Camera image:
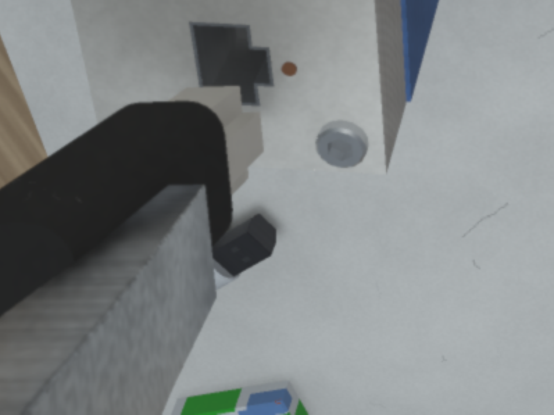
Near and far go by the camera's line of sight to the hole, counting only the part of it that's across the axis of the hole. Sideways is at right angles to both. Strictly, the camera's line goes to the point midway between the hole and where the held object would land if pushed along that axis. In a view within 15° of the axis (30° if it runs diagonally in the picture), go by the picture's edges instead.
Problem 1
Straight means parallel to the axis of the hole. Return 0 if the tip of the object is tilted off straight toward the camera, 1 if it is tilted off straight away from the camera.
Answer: 1
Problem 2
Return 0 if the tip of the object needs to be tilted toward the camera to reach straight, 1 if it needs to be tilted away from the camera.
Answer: 0
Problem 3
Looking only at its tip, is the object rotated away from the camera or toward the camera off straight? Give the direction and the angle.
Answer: Away from the camera, 18°
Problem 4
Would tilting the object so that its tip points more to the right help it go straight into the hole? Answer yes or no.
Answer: no
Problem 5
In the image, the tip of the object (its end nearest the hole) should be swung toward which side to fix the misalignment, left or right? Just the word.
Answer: left
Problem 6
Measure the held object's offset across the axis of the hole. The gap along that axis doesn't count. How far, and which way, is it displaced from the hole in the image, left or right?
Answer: 2.9 mm right
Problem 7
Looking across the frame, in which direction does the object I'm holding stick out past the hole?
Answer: To the right.
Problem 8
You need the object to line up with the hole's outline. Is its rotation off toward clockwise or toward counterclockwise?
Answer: It's off toward counterclockwise.
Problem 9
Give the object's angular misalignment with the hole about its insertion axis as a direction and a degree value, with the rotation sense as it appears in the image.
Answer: anticlockwise 5 deg
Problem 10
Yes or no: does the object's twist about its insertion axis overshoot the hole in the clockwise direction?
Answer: No
